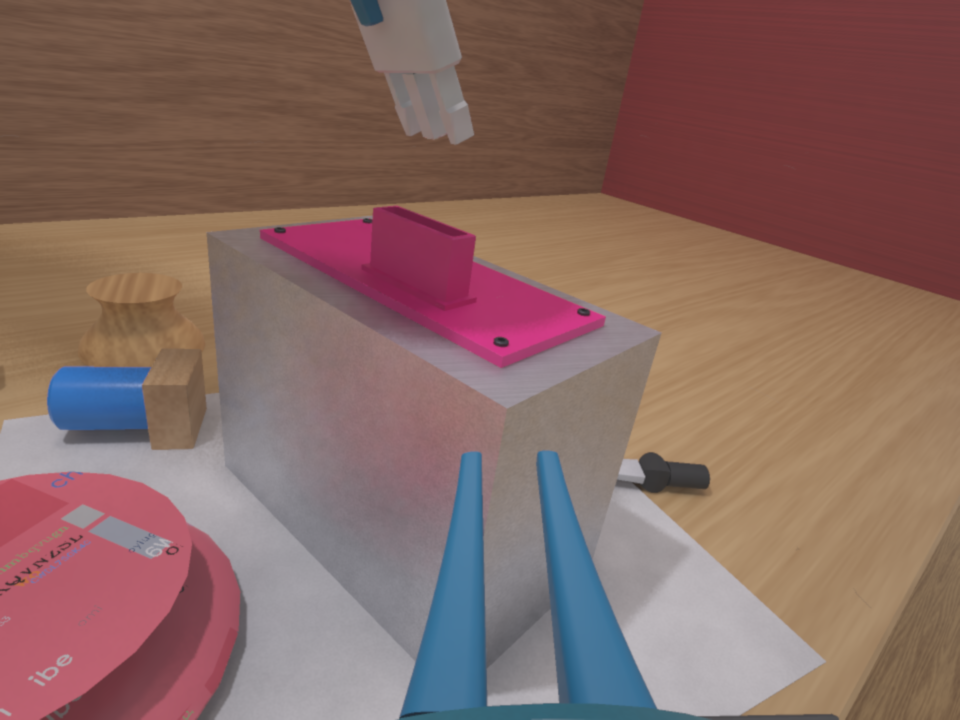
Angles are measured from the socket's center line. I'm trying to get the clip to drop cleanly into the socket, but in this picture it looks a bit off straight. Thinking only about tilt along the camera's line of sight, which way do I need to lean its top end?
Away from the camera
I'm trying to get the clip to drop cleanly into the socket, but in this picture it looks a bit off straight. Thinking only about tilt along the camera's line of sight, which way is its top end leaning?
Toward the camera
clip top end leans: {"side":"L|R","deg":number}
{"side":"L","deg":24.4}
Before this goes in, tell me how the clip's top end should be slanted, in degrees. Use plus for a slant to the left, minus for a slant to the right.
-24.4°
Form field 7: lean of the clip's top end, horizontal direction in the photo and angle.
Left, 24.4°
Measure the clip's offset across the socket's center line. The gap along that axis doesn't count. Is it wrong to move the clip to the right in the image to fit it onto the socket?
Yes
